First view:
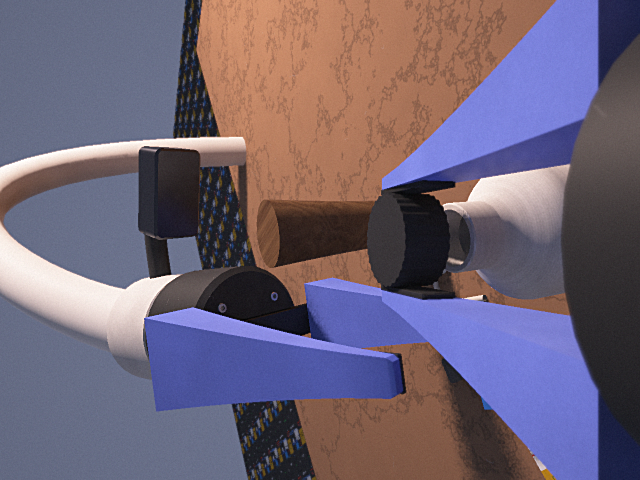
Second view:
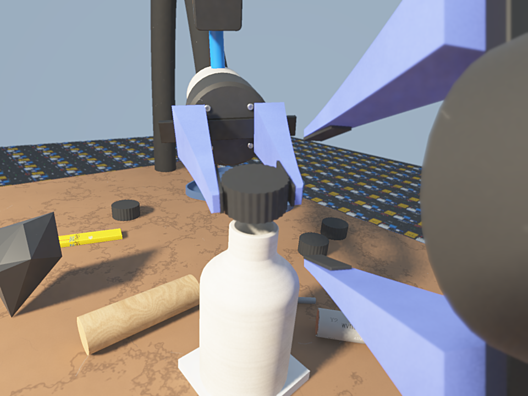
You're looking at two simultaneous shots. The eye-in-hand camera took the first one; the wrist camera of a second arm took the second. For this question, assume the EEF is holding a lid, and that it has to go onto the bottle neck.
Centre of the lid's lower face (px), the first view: (425, 239)
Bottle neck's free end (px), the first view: (450, 238)
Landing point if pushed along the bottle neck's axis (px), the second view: (253, 225)
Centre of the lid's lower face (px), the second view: (255, 205)

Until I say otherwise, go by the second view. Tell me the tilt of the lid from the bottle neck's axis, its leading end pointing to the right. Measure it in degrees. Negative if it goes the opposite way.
+3.4

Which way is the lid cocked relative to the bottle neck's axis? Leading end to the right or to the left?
Right
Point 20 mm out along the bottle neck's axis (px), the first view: (407, 243)

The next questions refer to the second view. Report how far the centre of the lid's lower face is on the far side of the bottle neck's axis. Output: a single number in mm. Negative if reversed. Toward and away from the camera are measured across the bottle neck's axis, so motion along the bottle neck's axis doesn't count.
-0.1

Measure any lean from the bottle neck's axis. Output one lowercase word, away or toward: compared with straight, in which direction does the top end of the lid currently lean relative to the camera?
toward
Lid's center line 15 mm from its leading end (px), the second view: (255, 180)
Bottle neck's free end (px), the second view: (254, 225)
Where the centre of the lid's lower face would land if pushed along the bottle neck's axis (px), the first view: (450, 237)
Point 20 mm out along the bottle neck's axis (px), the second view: (256, 190)

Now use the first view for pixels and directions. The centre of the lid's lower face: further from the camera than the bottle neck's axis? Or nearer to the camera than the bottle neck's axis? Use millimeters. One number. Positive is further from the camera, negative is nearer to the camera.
0.0
